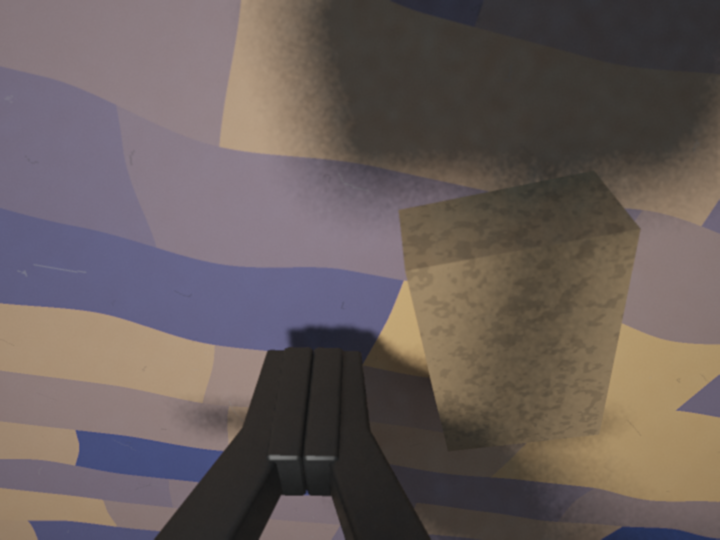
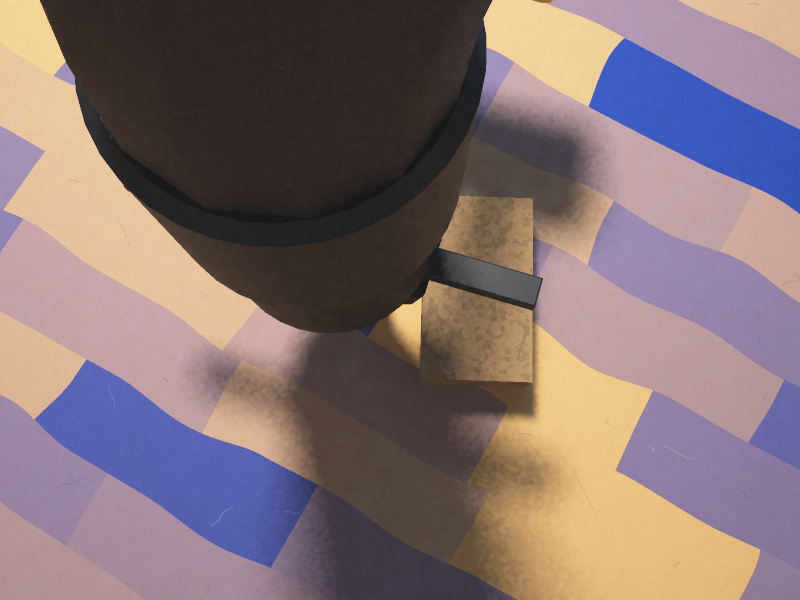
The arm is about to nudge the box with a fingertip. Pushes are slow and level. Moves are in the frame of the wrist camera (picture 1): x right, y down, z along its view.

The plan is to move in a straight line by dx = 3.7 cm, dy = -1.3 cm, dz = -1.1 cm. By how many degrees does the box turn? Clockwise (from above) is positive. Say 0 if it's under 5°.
18
